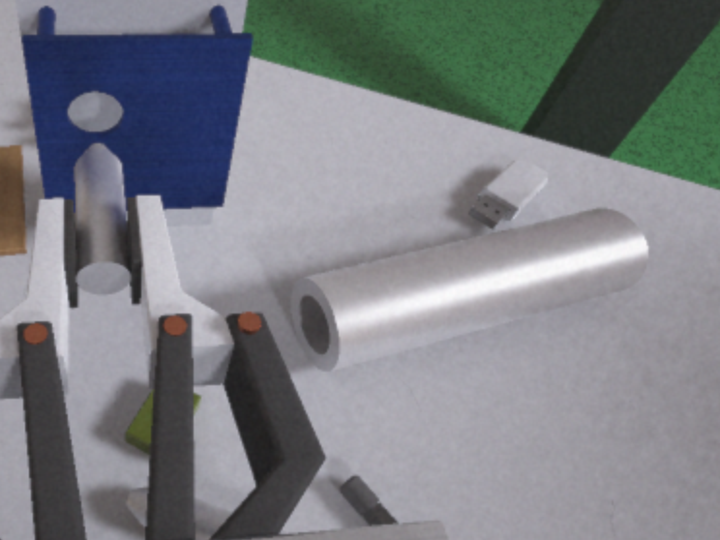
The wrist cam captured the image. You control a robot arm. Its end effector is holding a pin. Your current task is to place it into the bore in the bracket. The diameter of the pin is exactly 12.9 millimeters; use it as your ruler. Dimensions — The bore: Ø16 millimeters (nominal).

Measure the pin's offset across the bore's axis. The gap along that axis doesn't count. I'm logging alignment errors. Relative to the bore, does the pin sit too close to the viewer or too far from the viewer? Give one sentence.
It sits too far from the viewer.
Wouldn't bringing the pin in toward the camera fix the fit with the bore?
Yes
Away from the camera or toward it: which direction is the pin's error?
Away from the camera.
